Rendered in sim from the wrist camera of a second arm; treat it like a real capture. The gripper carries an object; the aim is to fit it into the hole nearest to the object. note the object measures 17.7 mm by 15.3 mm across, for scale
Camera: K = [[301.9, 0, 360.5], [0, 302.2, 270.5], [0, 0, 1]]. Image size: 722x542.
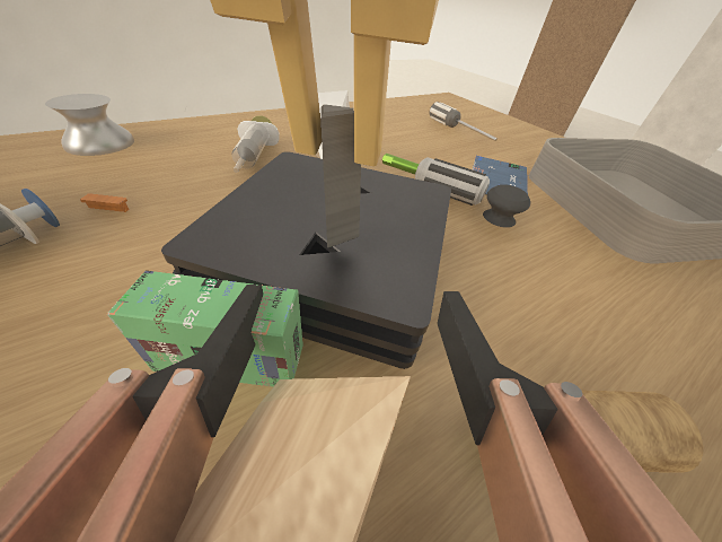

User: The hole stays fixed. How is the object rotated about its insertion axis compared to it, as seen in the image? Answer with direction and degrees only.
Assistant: counterclockwise 22 degrees
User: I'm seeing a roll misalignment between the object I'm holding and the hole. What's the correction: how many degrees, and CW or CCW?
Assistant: 22° CW
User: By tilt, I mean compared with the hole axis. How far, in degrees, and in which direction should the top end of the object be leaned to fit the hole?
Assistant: 3° to the right
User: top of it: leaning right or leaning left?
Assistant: left
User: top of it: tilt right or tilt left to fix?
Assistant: right
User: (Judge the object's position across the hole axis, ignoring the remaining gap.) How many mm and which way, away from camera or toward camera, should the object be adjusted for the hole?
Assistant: 2.2 mm away from the camera.
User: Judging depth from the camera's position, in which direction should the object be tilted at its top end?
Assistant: Toward the camera's position
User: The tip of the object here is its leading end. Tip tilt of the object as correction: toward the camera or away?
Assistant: As correction, the tip should be tilted 5° away from the camera.
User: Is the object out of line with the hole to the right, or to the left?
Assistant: right
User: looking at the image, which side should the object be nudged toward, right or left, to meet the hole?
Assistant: left
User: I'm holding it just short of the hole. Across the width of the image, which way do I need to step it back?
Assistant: To the left.
